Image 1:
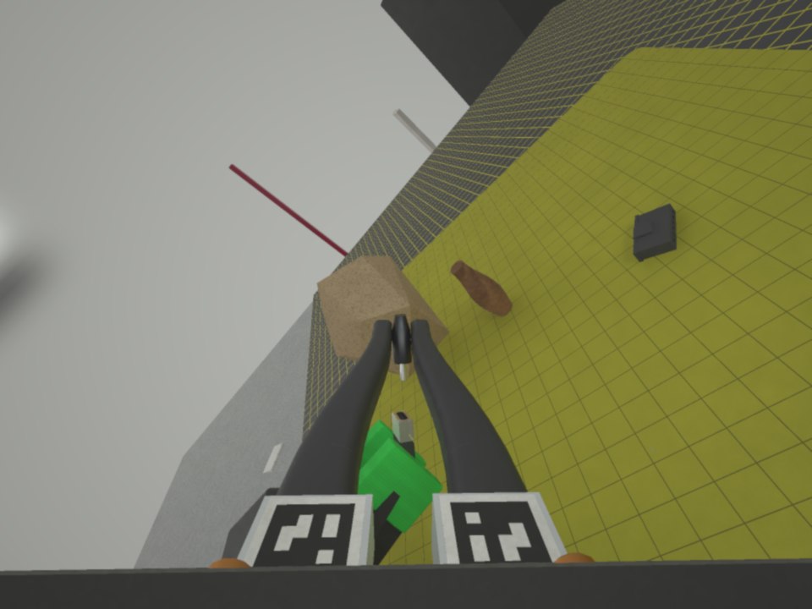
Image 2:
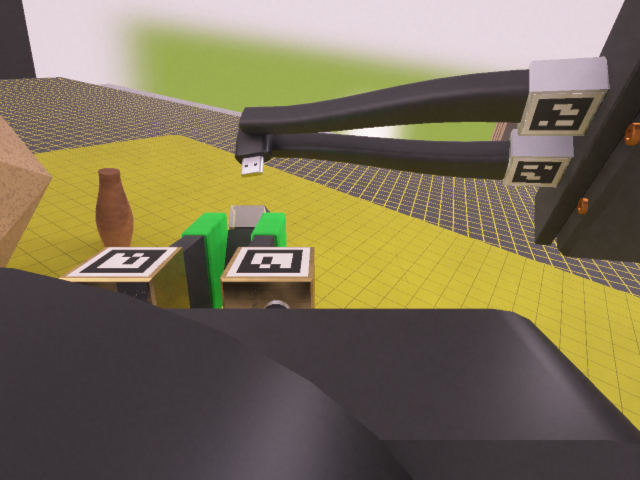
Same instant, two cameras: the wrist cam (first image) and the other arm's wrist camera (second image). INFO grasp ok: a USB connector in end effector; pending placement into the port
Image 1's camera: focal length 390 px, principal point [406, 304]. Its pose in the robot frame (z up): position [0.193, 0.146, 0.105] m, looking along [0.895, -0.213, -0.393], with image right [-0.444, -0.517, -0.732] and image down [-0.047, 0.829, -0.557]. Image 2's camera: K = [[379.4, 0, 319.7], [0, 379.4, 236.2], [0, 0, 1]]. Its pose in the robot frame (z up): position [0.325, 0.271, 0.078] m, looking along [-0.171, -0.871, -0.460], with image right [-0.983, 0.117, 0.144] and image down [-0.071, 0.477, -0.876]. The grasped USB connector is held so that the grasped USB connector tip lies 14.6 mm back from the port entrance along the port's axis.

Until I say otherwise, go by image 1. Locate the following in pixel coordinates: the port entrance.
[401, 415]

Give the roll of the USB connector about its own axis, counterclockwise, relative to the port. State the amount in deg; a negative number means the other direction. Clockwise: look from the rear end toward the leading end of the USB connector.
-15

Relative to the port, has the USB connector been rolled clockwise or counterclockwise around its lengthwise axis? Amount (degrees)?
15° clockwise

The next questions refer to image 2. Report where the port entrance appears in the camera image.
[248, 208]

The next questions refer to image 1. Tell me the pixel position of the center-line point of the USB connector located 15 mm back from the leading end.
[401, 339]

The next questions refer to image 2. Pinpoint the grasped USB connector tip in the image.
[251, 175]

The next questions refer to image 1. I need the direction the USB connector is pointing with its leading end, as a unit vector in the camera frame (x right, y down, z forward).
[0.06, 0.99, 0.08]

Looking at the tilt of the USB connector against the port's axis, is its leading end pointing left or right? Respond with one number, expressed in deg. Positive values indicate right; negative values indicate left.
0

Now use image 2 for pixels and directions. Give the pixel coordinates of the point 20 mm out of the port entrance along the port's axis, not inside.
[252, 159]

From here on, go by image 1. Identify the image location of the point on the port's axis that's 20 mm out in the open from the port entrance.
[398, 365]

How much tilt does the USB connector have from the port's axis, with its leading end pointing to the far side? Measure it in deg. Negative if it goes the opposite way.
0

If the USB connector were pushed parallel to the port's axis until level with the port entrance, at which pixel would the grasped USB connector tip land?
[406, 414]

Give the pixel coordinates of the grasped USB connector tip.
[404, 378]

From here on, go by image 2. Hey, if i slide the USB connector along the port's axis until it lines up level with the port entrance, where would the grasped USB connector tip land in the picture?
[248, 211]
